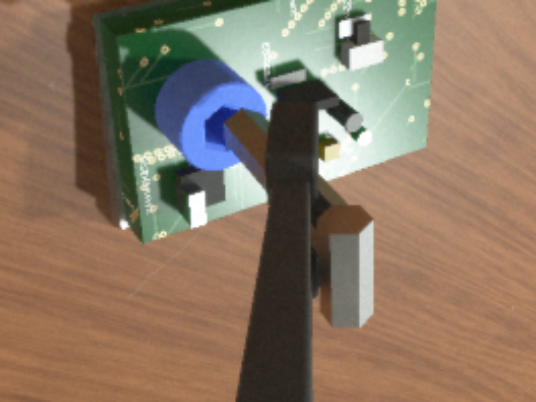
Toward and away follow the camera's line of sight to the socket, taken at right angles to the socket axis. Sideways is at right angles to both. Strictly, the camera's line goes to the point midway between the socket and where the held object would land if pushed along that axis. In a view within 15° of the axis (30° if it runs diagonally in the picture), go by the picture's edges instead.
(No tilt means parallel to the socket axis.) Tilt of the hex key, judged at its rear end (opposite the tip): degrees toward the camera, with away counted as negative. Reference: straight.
4°

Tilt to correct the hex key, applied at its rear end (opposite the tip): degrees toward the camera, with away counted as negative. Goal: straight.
-4°

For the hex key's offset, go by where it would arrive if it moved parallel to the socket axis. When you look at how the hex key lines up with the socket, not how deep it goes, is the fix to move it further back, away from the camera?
Yes

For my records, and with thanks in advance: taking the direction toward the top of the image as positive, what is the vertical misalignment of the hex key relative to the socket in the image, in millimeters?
+2.4 mm

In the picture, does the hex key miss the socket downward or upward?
It misses upward in the picture.

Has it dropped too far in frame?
No
